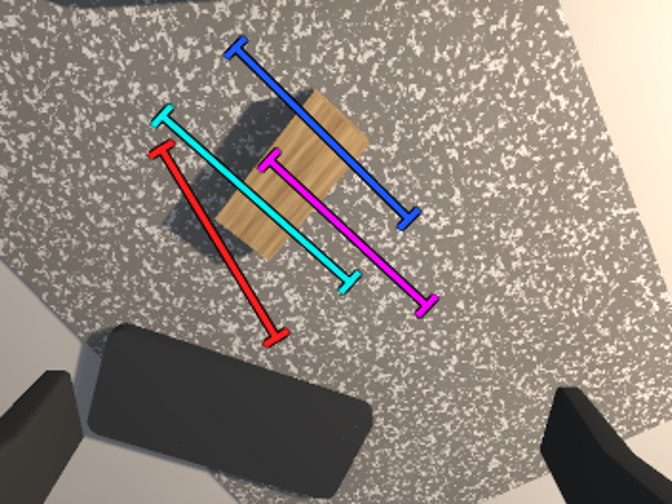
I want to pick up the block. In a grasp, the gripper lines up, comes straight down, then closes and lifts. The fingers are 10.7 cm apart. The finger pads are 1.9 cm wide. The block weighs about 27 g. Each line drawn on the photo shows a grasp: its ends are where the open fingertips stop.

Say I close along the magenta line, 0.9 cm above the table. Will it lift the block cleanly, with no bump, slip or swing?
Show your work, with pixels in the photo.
Open fingertips: (269, 160) and (426, 305)
Way in: a finger hits the block at (279, 150).
Answer: No
